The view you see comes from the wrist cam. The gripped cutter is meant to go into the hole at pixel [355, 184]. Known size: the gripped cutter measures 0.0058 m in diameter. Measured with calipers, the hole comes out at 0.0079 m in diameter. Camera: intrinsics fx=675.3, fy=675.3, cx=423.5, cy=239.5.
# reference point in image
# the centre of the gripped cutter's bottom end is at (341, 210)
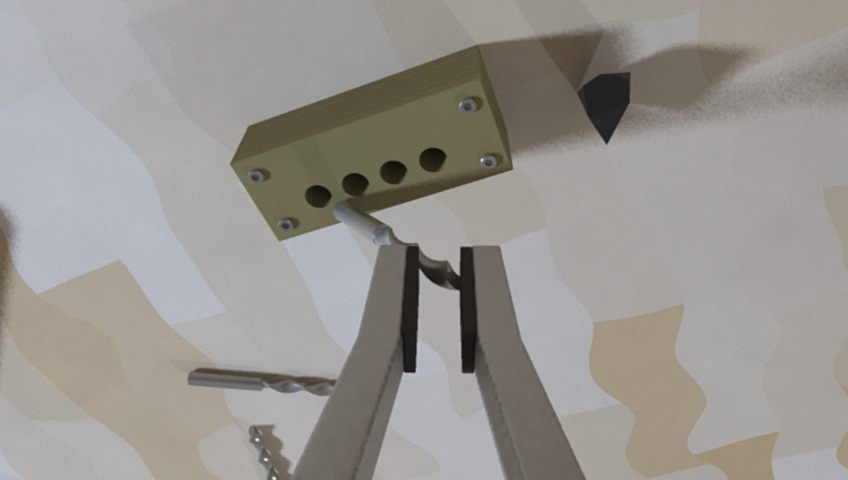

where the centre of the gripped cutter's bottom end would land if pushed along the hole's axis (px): (342, 207)

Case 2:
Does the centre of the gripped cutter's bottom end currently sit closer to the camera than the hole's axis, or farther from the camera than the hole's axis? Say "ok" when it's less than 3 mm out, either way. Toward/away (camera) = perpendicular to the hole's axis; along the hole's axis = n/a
farther
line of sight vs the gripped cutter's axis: 24 degrees
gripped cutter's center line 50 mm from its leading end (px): (420, 258)
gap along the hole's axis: 0.15 cm
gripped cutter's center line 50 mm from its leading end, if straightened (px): (315, 334)

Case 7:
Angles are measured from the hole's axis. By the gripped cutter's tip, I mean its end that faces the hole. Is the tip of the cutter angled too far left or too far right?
Too far left
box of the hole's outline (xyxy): [341, 172, 369, 196]

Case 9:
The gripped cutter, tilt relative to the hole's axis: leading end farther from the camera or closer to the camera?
farther
